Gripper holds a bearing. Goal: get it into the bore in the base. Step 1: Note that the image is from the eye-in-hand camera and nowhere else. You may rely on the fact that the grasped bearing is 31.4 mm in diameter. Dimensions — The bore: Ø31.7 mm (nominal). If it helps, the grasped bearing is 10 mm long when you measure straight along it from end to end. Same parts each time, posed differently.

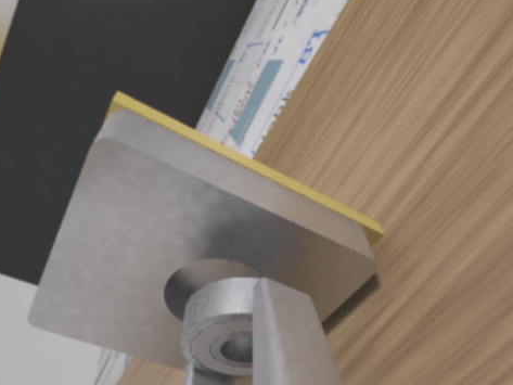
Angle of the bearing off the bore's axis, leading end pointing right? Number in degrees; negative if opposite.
2

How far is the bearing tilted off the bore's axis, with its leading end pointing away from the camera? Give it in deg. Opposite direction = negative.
-5

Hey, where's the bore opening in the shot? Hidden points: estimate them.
(217, 297)

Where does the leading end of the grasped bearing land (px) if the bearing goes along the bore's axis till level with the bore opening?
(244, 280)

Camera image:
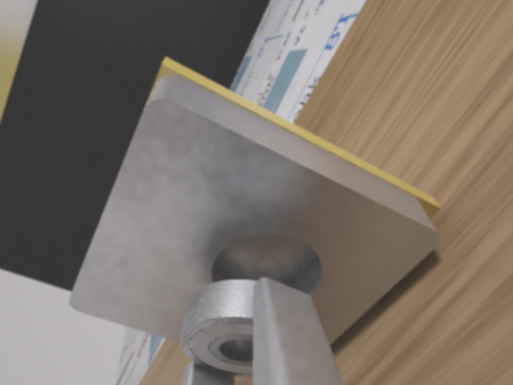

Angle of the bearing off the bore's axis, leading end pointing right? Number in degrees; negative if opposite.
6

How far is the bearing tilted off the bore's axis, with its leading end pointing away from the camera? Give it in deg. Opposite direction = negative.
-9

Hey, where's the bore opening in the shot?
(266, 276)

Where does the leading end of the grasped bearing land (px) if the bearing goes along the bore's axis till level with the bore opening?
(245, 280)

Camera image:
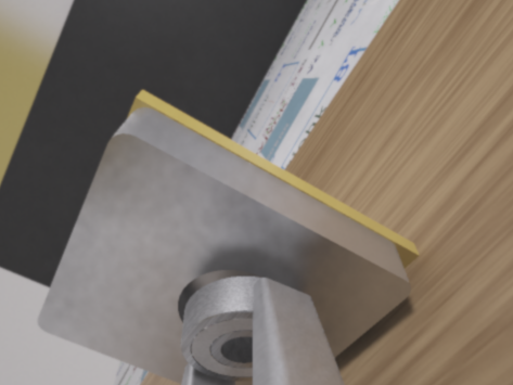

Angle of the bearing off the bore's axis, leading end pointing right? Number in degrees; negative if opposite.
-5

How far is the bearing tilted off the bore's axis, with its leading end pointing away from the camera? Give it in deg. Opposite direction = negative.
-6

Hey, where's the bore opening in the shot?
(233, 312)

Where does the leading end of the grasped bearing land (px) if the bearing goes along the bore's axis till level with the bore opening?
(245, 302)

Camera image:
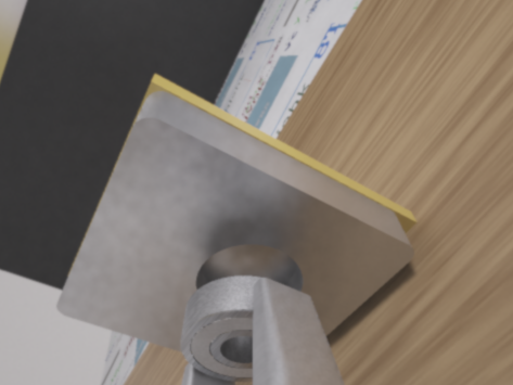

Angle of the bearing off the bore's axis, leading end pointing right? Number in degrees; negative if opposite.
2

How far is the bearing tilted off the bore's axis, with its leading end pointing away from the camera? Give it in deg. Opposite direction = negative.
-3

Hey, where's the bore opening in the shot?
(249, 285)

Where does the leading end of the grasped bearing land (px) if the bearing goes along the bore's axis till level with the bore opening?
(244, 277)
